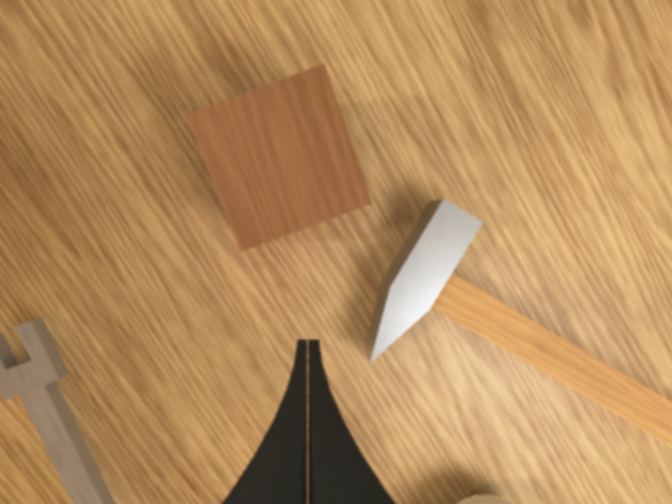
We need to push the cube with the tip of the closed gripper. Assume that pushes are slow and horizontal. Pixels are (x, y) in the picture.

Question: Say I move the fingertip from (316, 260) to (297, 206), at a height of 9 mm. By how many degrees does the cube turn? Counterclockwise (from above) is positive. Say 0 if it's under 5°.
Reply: 0
